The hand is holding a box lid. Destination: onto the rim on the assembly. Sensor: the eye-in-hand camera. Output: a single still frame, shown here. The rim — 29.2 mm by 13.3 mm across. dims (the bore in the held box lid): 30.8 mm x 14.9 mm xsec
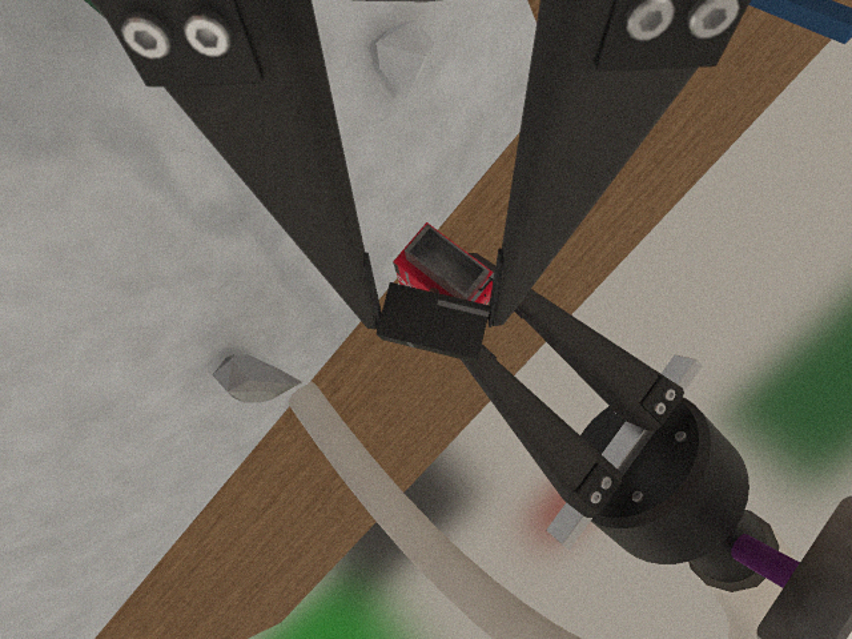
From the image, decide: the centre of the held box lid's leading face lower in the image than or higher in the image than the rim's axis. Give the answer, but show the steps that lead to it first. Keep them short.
Leading end at (434, 326), rim at (446, 260)
Gap along the axis ≈ 1.8 mm
Pushed straight on, it lands at (434, 327)
Its miss has a component of 67.2 px down in the image
Scale that way ≈ 2.69 px/mm
Offset = 67.2 / 2.69 = 25.0 mm
Answer: Lower
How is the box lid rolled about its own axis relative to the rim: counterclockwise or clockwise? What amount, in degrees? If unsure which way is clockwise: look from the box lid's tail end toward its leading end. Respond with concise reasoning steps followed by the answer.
Across its leading end, its midline runs from (388, 315) to (481, 338)
Matched to the rim, that would run from (397, 297) to (472, 356)
So it's rolled about 25° counterclockwise
Answer: Counterclockwise, 25 degrees
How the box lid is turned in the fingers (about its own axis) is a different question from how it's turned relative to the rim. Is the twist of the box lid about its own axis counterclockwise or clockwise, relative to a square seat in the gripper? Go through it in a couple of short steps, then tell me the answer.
Across its leading end, its midline runs from (388, 315) to (481, 338)
Square in the fingers, that would run from (387, 328) to (482, 325)
So it's rolled about 15° clockwise
Answer: Clockwise
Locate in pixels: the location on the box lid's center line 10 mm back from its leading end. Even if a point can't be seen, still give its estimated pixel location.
(433, 323)
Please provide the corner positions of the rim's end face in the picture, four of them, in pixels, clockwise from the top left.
(427, 223), (489, 270), (466, 298), (404, 250)
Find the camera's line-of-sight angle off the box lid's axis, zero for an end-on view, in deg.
8 degrees
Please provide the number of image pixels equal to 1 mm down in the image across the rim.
2.6
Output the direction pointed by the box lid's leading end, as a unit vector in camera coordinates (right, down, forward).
[0.04, 0.15, 0.99]
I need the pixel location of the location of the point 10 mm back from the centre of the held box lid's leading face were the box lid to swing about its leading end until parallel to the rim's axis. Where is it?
(434, 321)
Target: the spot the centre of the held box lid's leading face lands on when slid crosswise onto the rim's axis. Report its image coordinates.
(446, 259)
